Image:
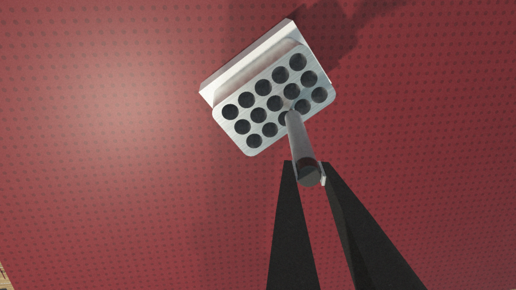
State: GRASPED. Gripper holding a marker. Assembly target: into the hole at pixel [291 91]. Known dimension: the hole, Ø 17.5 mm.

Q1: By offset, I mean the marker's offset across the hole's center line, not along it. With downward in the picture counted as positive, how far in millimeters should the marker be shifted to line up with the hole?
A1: -18 mm
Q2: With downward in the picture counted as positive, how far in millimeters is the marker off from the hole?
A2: +18 mm
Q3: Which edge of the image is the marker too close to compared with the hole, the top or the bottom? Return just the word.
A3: bottom
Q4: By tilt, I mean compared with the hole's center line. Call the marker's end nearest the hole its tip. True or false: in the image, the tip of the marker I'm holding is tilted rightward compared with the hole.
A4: True
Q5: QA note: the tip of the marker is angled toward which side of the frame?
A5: Right
